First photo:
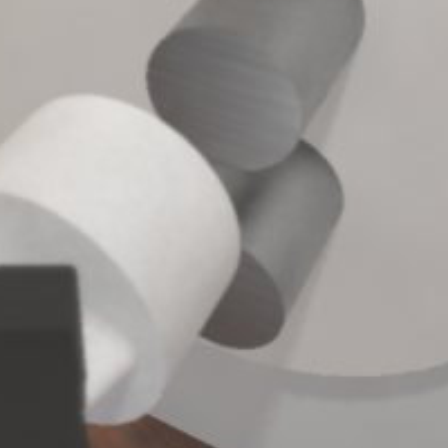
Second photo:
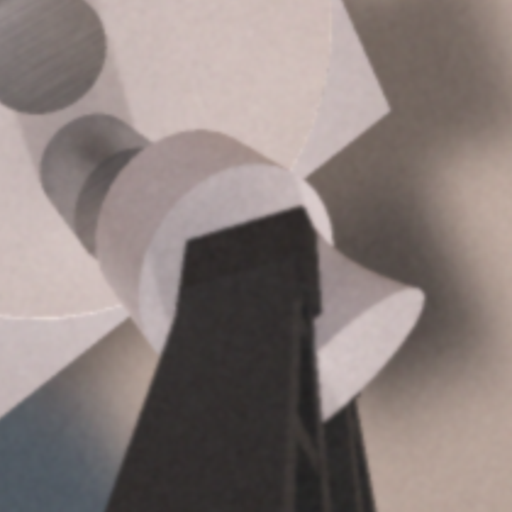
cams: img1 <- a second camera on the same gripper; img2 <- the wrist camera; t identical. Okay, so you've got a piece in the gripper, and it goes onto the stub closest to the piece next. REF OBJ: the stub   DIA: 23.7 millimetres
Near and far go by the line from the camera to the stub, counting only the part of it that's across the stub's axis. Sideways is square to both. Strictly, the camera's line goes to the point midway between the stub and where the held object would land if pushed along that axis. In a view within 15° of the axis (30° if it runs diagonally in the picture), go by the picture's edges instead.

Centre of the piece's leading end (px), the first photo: (122, 202)
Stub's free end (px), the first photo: (220, 99)
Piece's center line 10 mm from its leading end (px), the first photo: (84, 250)
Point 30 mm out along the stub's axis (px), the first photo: (121, 229)
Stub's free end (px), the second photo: (134, 206)
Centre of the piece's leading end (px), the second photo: (187, 222)
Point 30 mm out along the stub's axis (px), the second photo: (195, 267)
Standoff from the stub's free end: 22.5 mm
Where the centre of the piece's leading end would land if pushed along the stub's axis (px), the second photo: (143, 182)
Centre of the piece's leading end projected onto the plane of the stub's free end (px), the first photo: (195, 110)

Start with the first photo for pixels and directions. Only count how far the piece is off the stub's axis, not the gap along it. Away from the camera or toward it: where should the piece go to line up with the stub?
Toward it

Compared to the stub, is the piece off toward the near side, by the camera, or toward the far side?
Toward the far side, 4.6 mm.

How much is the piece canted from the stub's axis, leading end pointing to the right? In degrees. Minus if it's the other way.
0

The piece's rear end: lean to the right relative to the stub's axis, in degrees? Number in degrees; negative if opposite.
0

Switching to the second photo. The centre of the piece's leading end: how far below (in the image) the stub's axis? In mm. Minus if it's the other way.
-4.6

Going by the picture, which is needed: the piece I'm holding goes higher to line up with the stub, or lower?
lower

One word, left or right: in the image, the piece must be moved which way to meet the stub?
left

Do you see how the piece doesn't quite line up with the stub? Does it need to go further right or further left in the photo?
It needs to go further left.
